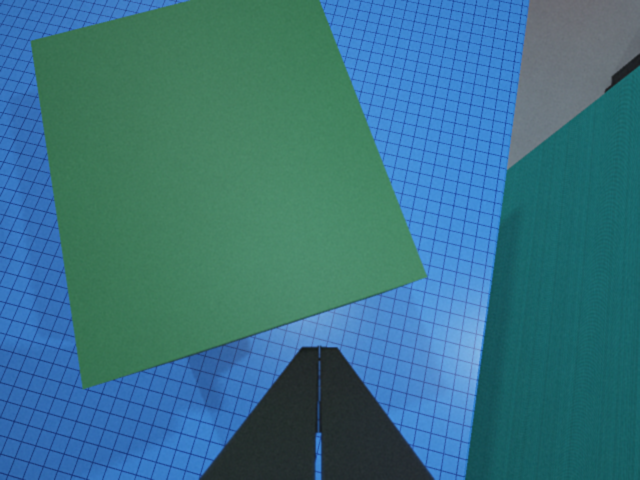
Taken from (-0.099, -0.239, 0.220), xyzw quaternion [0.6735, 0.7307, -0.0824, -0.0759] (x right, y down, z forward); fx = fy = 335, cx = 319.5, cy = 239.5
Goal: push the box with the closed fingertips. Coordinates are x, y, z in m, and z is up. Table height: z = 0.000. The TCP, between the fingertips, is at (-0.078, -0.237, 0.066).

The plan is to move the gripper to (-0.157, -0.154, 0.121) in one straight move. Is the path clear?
No

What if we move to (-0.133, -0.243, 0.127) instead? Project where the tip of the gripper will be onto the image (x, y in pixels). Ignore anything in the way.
(316, 195)

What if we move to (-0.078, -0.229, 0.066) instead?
(338, 365)

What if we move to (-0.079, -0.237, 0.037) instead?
(319, 356)
